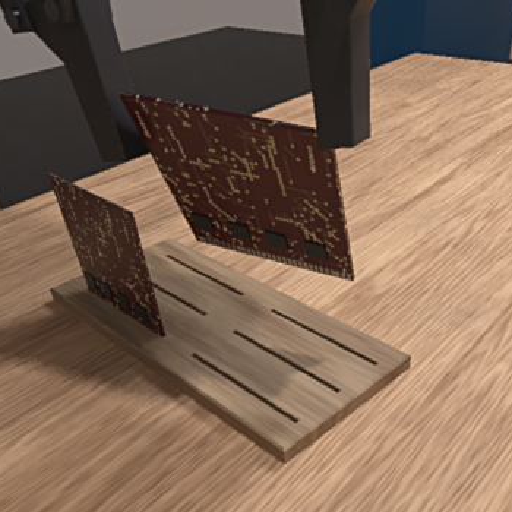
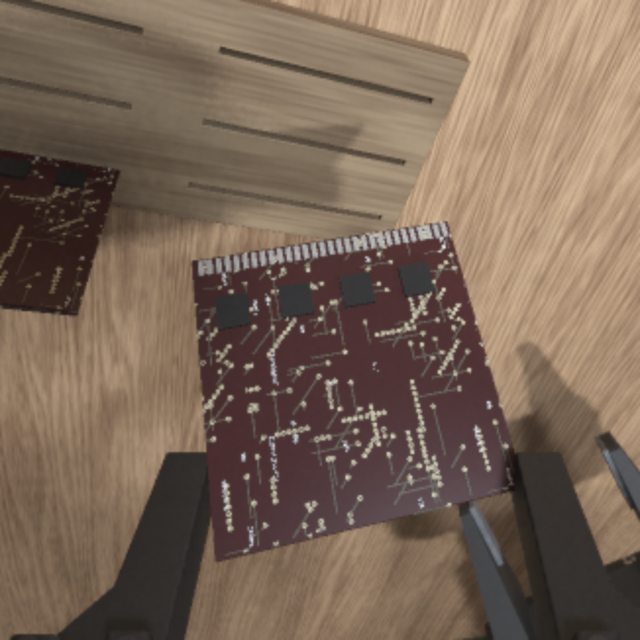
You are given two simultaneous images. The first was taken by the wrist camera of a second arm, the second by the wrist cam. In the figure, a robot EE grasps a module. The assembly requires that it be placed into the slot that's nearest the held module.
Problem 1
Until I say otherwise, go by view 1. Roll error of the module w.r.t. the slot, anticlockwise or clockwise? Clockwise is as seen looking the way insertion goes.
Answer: anticlockwise
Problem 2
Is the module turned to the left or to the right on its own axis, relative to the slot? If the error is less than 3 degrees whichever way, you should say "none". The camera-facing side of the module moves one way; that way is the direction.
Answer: right
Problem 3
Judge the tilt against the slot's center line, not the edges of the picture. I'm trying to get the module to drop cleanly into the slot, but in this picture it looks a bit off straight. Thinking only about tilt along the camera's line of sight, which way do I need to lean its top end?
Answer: Away from the camera
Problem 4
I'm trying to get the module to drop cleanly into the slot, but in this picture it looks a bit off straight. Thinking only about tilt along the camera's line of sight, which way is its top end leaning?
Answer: Toward the camera
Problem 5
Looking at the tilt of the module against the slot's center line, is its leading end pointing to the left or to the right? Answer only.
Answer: right
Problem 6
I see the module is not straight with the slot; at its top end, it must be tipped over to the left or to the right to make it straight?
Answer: It must be tipped to the right.
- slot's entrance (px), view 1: [282, 358]
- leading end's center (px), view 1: [273, 259]
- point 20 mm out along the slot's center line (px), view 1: [278, 316]
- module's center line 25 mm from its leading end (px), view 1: [255, 209]
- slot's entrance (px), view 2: [309, 143]
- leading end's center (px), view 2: [323, 241]
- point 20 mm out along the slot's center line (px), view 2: [314, 183]
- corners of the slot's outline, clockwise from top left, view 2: [205, 119], [404, 160], [401, 165], [204, 125]
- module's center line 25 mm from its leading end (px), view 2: [343, 345]
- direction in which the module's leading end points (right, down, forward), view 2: [-0.20, -0.86, 0.47]
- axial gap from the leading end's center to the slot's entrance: 44 mm
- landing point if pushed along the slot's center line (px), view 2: [309, 144]
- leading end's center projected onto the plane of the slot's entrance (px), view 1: [282, 358]
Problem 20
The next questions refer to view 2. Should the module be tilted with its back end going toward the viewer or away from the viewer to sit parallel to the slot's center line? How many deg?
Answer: 26 degrees toward
